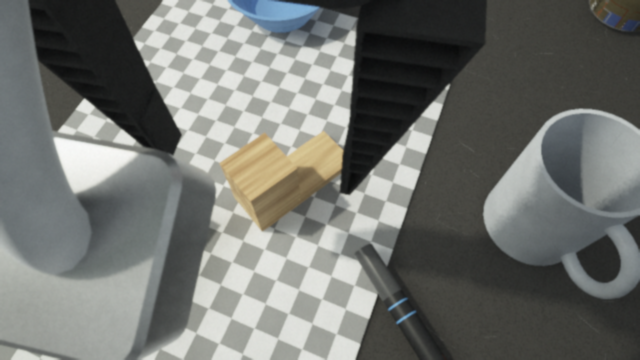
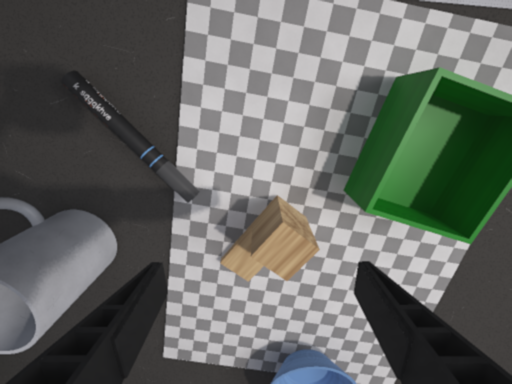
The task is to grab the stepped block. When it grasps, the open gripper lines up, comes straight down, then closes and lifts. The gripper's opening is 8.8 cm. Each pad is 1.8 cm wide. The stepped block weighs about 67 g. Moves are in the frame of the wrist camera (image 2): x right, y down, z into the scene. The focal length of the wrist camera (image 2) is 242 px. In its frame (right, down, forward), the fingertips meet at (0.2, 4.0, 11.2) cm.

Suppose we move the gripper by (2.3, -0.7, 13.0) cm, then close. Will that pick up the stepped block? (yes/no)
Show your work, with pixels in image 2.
Open fingertips: (236, 224) and (324, 224)
Their height above the table: 0.8 cm
Way in: clear.
The fingers overlap it by 5.2 cm from their tips.
Width at the pads: 5.8 cm
Once gripped, the pads press on it about 10° from head-on.
Weight: about 67 g
Center of mass: (275, 238), 0.7 cm horizontally from the middle of where it's gripped
The pads can hold that.
Answer: yes

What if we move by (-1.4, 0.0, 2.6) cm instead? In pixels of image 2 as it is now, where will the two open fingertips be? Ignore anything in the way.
(159, 261) and (312, 261)
